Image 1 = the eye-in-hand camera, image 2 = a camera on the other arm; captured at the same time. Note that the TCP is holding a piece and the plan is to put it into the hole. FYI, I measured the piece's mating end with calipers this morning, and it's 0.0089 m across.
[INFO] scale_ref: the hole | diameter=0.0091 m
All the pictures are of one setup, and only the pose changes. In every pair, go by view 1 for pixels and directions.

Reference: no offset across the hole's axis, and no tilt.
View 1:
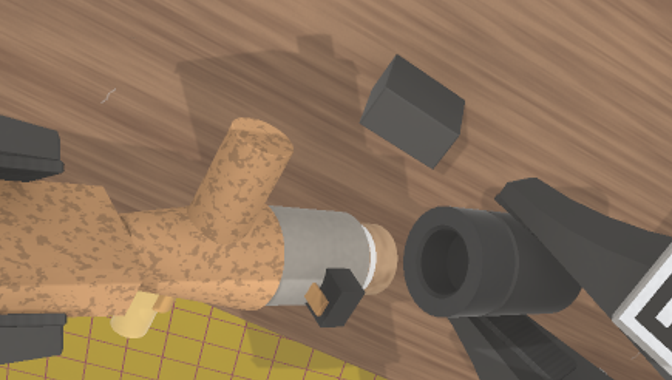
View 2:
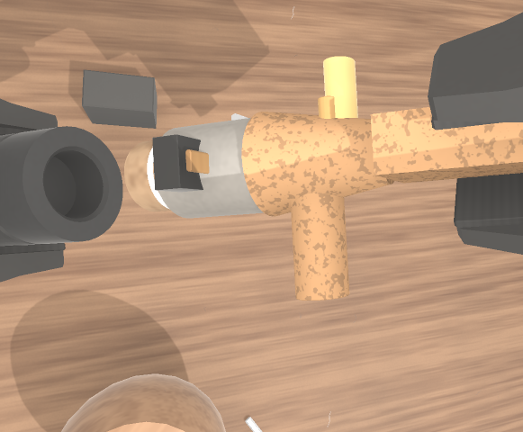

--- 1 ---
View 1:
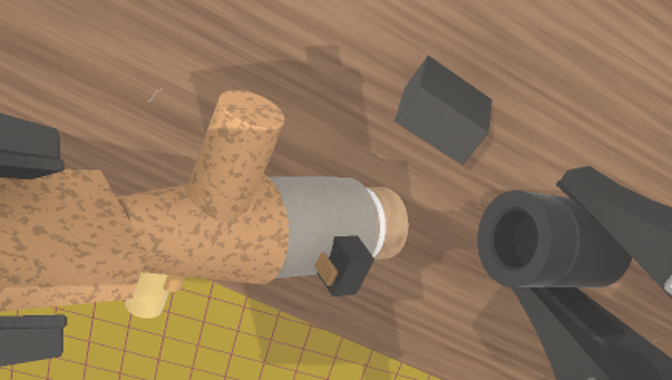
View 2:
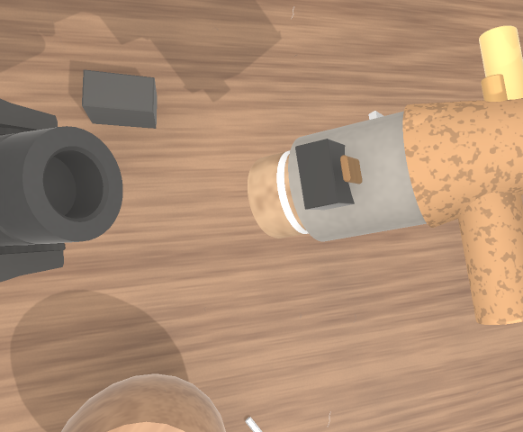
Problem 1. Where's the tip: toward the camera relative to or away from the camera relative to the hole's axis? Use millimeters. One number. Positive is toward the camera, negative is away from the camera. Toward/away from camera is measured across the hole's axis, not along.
5.8
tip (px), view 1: (386, 223)
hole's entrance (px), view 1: (513, 238)
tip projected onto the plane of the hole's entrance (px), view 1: (541, 235)

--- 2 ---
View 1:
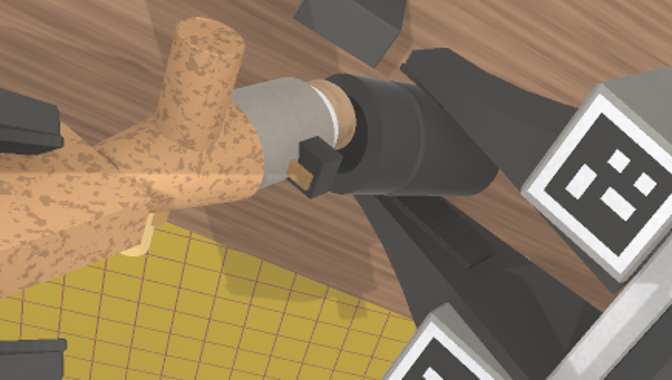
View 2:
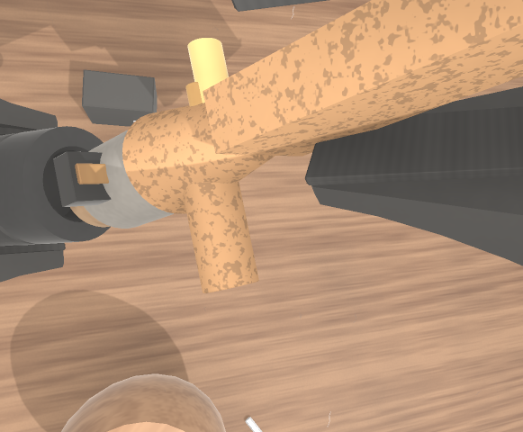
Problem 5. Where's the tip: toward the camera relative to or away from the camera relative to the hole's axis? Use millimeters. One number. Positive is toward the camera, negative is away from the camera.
-0.6
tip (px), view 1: (328, 114)
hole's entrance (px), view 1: (340, 134)
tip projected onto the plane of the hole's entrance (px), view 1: (338, 115)
